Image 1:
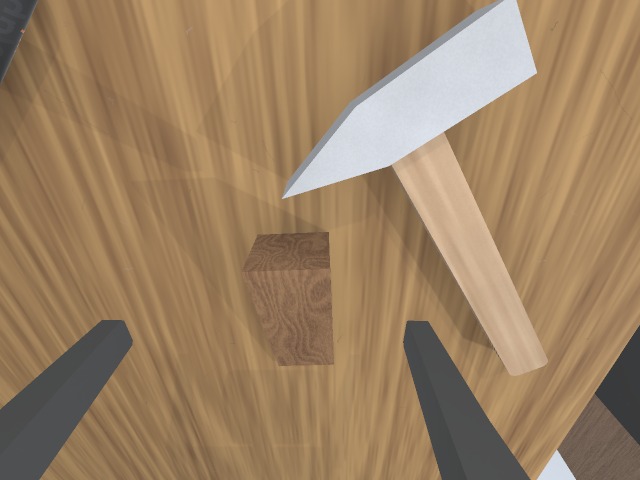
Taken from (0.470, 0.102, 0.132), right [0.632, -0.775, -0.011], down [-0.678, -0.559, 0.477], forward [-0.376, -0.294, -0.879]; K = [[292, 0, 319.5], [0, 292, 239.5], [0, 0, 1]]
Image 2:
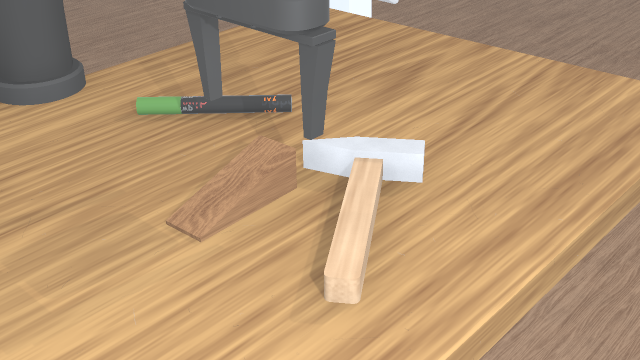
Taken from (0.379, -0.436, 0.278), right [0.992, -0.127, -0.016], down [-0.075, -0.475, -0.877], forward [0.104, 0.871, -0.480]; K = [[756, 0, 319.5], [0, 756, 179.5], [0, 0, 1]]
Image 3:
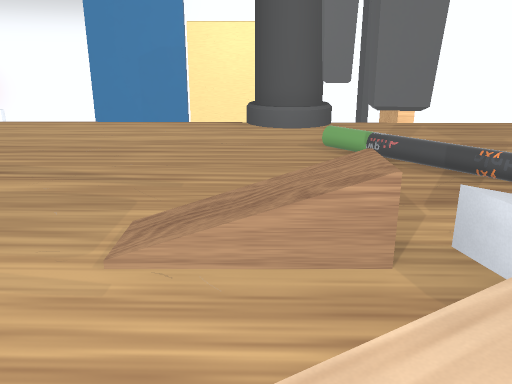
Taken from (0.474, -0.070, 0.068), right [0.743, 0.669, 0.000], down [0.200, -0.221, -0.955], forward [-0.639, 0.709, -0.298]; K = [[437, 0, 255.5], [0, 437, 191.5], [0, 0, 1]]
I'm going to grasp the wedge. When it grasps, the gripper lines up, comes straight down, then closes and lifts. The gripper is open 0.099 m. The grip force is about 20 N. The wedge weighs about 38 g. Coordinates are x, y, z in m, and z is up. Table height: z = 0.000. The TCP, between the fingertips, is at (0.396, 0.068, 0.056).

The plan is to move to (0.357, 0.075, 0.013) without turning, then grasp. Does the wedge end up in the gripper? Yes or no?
No
